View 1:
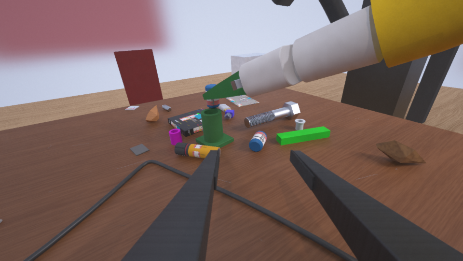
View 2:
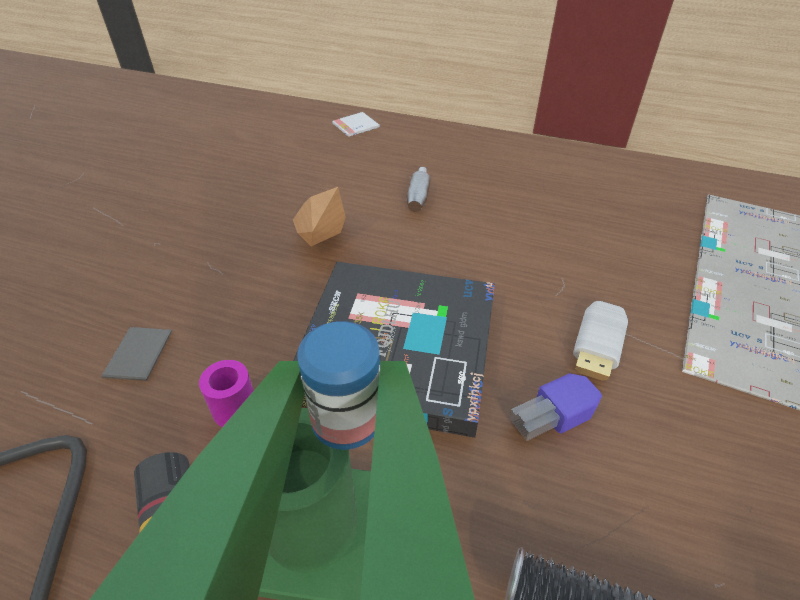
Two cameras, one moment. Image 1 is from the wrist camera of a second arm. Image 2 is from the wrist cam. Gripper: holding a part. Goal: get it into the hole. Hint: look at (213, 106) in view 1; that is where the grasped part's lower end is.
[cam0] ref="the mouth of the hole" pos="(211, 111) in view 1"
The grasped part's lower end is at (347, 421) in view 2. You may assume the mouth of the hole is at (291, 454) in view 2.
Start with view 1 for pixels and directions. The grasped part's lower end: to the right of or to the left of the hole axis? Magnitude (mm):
right, 4.5 mm
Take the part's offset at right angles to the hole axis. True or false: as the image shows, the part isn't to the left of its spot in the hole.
True
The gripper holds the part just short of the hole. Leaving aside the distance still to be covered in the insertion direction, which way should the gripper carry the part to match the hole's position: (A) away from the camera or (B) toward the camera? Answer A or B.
B
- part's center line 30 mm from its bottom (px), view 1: (211, 87)
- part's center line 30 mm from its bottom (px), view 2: (339, 356)
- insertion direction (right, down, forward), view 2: [0.00, 0.71, 0.71]
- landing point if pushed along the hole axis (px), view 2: (347, 425)
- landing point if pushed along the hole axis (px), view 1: (213, 107)
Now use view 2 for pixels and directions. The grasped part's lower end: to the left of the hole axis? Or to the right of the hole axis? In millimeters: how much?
right, 16.9 mm
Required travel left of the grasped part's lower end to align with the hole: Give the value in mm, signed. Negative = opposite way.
16.9
